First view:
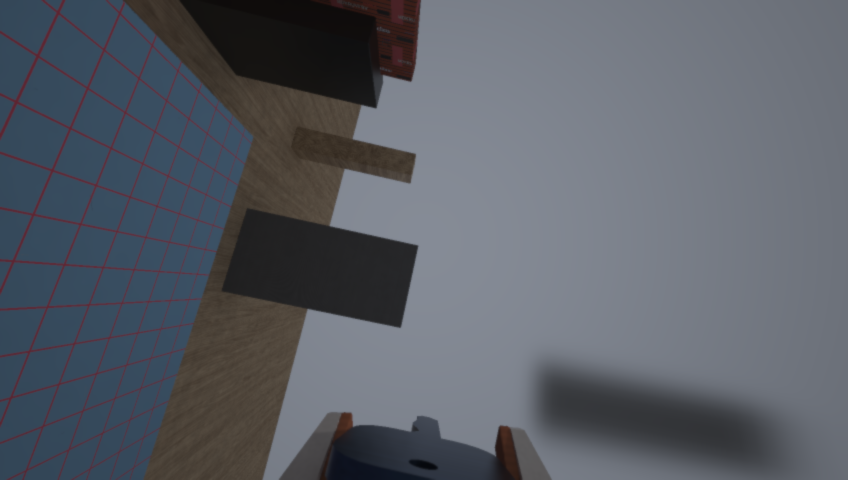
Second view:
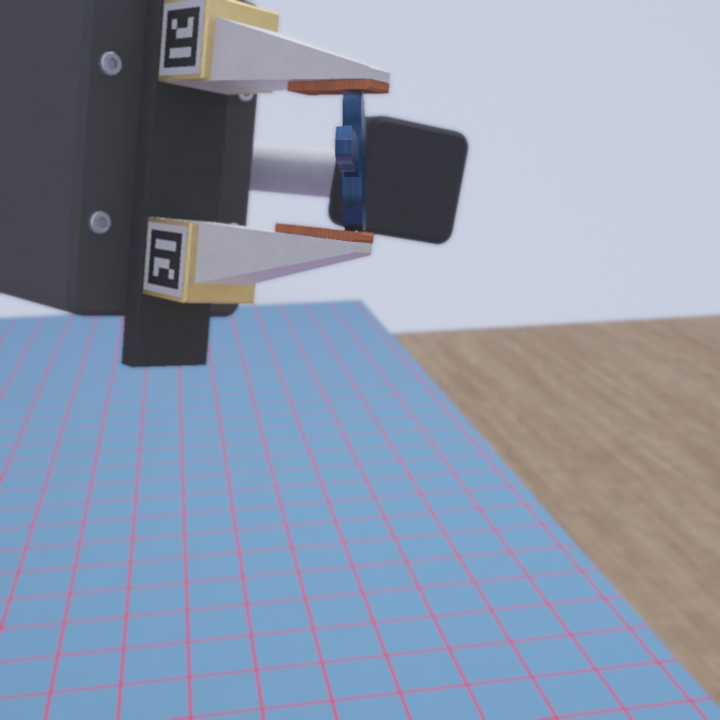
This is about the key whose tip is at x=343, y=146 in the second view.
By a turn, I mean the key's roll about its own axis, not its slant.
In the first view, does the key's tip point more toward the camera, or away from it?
away
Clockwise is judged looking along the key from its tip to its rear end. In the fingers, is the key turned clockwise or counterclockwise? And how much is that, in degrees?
6° counterclockwise
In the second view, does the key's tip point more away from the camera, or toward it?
toward
